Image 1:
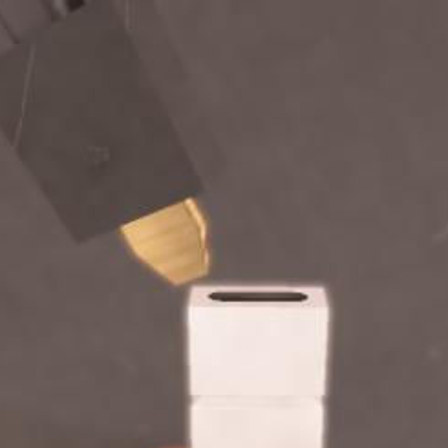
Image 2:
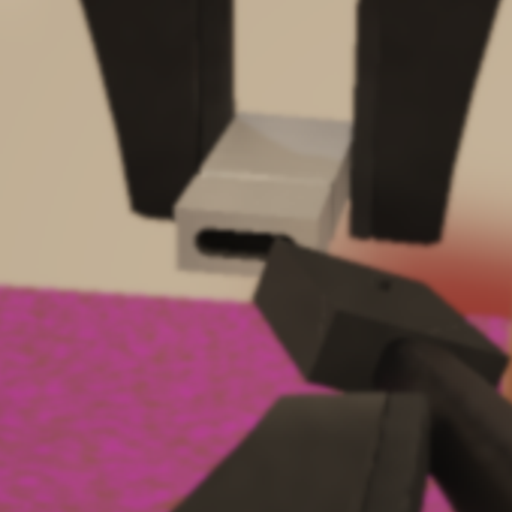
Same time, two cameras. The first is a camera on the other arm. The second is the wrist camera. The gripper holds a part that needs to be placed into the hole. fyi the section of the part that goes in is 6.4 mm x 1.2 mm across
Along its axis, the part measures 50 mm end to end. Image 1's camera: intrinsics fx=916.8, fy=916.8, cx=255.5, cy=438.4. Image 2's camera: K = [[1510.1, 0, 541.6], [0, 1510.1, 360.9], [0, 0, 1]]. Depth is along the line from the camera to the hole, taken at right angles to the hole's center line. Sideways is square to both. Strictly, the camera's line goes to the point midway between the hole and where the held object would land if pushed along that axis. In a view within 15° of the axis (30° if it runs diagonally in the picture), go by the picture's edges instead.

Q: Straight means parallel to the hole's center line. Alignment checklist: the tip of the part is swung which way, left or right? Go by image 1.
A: right
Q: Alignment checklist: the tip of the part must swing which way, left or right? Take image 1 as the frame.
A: left
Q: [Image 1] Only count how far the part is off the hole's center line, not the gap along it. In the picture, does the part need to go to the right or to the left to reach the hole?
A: It needs to go to the right.
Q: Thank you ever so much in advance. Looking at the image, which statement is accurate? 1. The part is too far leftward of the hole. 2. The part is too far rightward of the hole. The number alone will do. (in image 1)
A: 1
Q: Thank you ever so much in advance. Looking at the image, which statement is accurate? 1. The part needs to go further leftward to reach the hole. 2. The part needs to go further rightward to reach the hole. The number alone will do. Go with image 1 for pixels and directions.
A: 2
